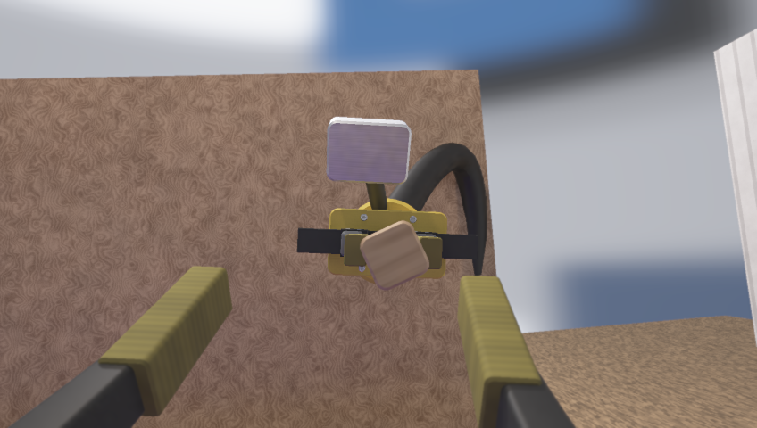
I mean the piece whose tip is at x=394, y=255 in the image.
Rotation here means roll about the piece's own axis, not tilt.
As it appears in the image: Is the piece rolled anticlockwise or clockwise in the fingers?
anticlockwise

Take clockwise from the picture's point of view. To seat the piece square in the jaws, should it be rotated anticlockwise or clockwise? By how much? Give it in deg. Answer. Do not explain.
27° clockwise

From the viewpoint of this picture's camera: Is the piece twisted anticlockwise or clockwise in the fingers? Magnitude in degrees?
27° anticlockwise

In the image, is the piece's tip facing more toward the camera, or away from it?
toward

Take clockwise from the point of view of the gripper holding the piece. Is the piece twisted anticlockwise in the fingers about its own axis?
no
